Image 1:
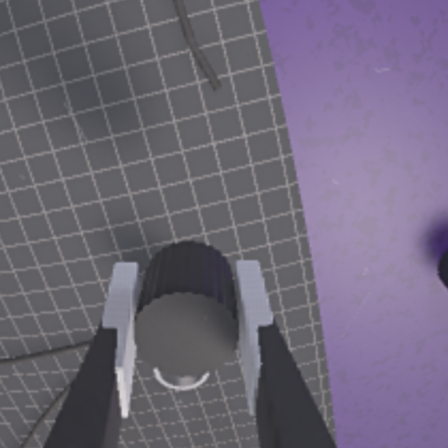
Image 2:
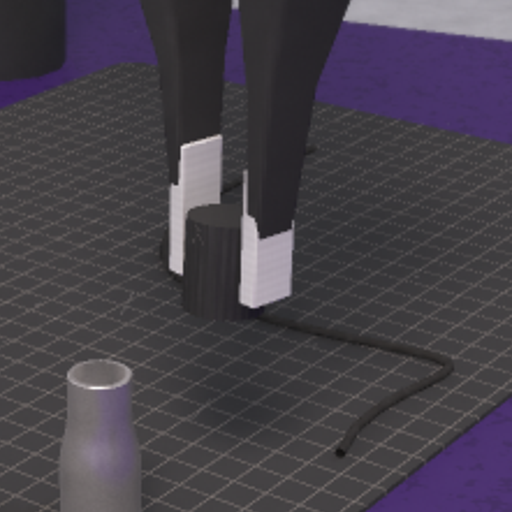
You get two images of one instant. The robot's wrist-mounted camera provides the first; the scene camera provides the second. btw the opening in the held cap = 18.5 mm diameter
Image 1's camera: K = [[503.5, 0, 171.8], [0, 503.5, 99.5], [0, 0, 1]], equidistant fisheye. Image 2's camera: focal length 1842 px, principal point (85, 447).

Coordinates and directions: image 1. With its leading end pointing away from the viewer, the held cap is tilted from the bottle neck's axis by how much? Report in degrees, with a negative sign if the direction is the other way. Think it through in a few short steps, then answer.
Leading end at (189, 279)
20 mm back along its center line: (186, 320)
If it were straight, that would be at (190, 325)
The difference has a component of 5.5 px toward the viewer
At about 3.27 px/mm, that's 5.5 / 3.27 = 1.7 mm
Its tail end leans asin(1.7 / 20) = 5° that way, so its leading end points away from the viewer
Final answer: 5

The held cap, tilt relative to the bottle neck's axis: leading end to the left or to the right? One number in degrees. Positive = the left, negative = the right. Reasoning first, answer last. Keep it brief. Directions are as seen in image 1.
Leading end at (189, 279)
20 mm back along its center line: (186, 320)
If it were straight, that would be at (190, 325)
The difference has a component of 3.7 px to the left
At about 4.31 px/mm, that's 3.7 / 4.31 = 0.9 mm
Its tail end leans asin(0.9 / 20) = 3° that way, so its leading end points to the right
Final answer: -3

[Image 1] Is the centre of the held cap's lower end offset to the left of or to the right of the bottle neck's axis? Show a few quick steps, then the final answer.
Leading end at (189, 279), bottle neck at (181, 371)
Gap along the axis ≈ 8.5 mm
Pushed straight on, it lands at (189, 263)
Its miss has a component of 8.0 px to the right
Scale that way ≈ 3.32 px/mm
Offset = 8.0 / 3.32 = 2.4 mm
Final answer: right

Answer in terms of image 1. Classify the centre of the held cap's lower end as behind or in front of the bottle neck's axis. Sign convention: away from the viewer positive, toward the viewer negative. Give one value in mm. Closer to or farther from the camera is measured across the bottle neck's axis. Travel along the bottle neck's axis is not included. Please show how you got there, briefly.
Image 1: leading end at (189, 279), bottle neck at (181, 371)
Image 2: leading end at (222, 307), bottle neck at (99, 373)
Let g be the gap along the axis, d the offset away from image 1's camera, and s the offset to the right in image 1
s ≈ 2.4 mm
In image 1 it looks -24.9 mm out along the axis: 0.69 g + 0.72 d - 0.01 s = -24.9
In image 2 it looks 18.6 mm out along the axis: 0.9 g - 0.28 d - 0.35 s = 18.6
Solving: g = 8.4 mm, d = -42.6 mm
Final answer: -42.6
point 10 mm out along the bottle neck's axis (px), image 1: (181, 393)
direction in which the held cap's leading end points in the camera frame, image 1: [0.06, -0.14, 0.99]
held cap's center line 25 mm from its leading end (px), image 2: (228, 222)
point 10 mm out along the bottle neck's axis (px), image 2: (99, 340)
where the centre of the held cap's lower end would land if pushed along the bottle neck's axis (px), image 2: (222, 334)

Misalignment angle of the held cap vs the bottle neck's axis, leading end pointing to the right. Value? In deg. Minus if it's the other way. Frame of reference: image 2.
-2
